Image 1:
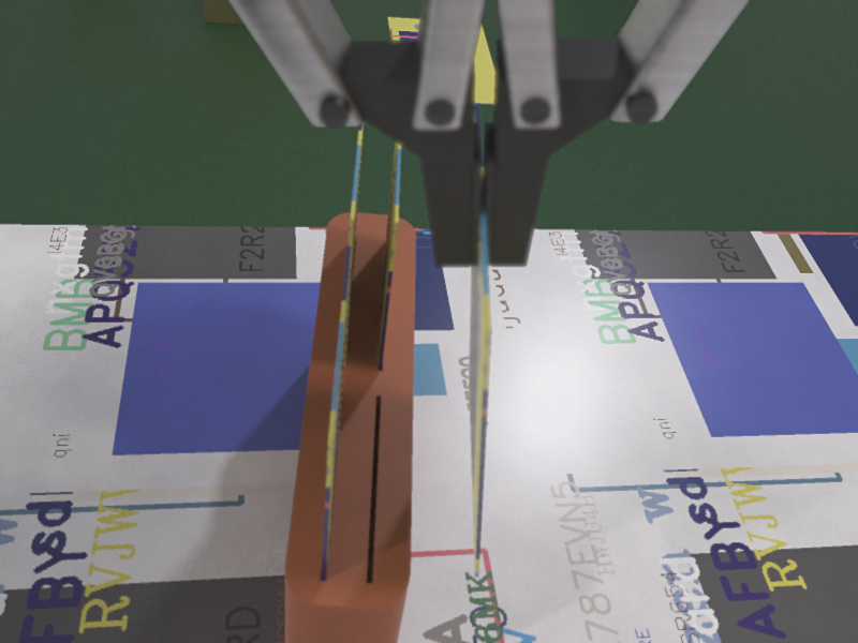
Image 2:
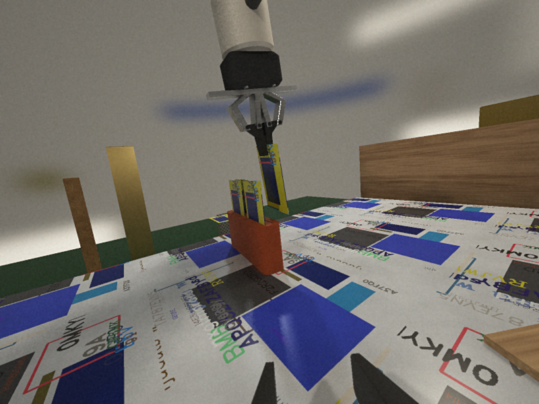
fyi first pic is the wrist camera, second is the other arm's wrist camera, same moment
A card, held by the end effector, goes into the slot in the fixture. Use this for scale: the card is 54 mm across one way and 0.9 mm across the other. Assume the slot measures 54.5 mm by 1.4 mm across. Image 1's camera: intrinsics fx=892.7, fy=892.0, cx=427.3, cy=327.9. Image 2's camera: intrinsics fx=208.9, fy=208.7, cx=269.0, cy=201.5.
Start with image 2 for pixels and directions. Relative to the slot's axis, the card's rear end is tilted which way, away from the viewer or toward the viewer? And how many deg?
7.6° toward
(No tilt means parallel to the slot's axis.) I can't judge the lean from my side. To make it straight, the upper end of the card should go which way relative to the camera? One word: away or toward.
away
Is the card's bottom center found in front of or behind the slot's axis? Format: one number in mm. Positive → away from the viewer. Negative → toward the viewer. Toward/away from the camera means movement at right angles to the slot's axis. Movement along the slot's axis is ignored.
10.0
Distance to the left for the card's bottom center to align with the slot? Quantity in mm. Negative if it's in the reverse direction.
20.9
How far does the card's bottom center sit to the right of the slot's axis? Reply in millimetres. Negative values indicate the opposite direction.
20.9
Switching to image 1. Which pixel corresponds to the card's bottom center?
(473, 470)
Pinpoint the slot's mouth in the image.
(374, 481)
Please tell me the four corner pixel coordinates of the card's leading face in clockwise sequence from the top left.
(468, 384), (472, 384), (478, 571), (474, 571)
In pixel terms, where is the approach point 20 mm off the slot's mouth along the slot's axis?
(380, 431)
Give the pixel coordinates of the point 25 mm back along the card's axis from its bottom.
(475, 411)
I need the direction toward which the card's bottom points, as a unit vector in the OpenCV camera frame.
[0.02, 0.64, 0.77]
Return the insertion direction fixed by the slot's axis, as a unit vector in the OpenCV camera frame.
[-0.11, 0.69, 0.71]
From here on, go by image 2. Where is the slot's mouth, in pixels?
(262, 219)
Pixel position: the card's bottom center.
(277, 210)
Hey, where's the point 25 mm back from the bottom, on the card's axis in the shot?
(274, 192)
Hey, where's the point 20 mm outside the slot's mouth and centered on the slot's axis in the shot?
(261, 204)
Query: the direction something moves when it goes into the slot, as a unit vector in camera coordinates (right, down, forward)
[0.10, 0.98, 0.16]
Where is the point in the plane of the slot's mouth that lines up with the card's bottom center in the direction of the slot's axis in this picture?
(278, 215)
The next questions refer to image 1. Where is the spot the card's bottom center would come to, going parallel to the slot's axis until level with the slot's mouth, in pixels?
(468, 489)
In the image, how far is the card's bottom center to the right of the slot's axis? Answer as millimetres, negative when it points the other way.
23.0
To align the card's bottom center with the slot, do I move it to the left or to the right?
Left
